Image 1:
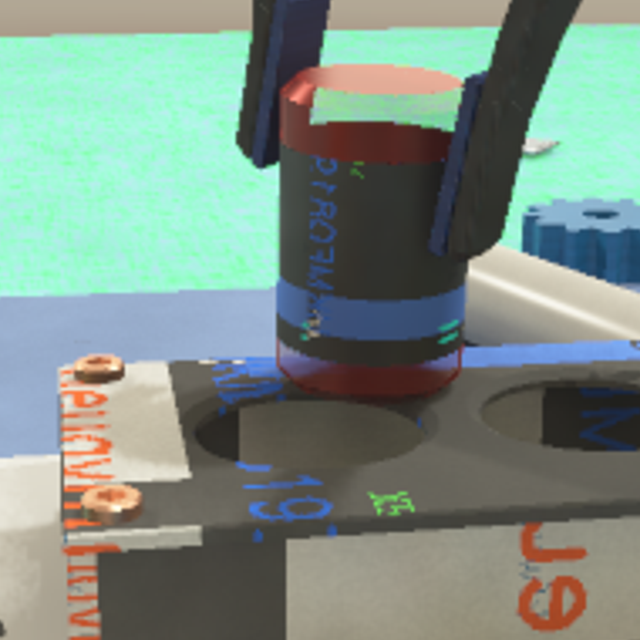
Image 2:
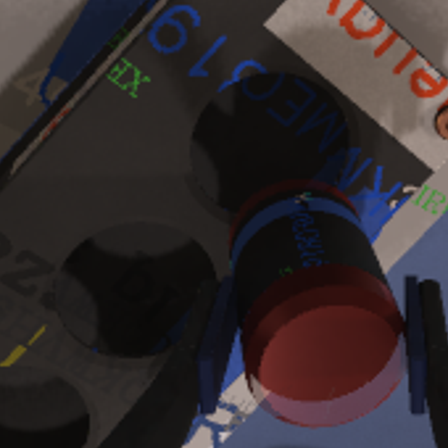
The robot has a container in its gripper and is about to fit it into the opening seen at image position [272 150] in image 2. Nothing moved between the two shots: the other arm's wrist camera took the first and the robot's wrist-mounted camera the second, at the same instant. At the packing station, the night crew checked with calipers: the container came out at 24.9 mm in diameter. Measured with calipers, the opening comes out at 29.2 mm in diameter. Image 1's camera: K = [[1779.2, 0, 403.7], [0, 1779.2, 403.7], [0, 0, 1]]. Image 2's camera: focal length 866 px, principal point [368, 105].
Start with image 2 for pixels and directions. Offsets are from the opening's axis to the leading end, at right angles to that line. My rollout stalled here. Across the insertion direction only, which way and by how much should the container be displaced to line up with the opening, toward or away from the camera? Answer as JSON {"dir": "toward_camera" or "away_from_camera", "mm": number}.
{"dir": "toward_camera", "mm": 17.6}

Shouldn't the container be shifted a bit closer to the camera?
Yes

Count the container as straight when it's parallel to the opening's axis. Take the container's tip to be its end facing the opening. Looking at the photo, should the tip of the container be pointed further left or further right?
It should be pointed further left.

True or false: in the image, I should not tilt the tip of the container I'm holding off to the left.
False
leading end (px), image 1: [368, 377]
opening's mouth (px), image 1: [310, 421]
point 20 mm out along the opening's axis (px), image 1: [309, 267]
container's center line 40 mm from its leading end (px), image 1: [380, 80]
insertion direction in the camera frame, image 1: [-0.01, 0.94, 0.33]
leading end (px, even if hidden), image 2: [294, 234]
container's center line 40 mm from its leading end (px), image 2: [331, 366]
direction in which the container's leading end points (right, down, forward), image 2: [-0.21, -0.34, 0.92]
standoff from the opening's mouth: 0.6 mm
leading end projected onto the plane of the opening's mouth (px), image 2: [294, 233]
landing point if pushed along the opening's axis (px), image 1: [368, 381]

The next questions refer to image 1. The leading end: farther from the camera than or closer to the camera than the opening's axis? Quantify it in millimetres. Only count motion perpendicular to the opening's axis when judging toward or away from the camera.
farther, 16.0 mm
